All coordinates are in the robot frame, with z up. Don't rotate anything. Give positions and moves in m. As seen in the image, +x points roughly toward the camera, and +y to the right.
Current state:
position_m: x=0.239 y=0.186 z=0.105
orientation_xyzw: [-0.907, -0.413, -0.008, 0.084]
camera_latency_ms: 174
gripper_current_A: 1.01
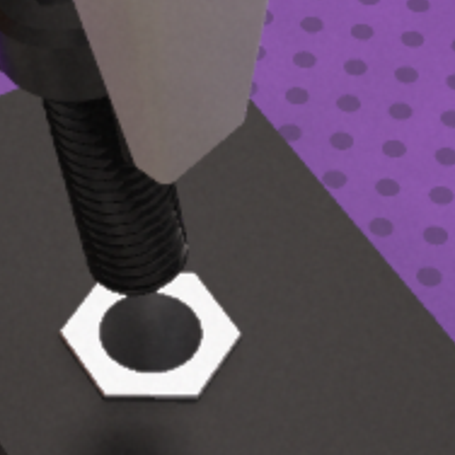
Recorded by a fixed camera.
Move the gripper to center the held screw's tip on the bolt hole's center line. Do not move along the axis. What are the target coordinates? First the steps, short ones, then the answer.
Now at x=0.239 y=0.186 z=0.105
Move by x=-0.004 y=0.002 z=0.000
x: 0.239 - 0.004 = 0.235
y: 0.186 + 0.002 = 0.188
z: 0.105 + 0.000 = 0.105
=> x=0.235 y=0.188 z=0.105
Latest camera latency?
174 ms
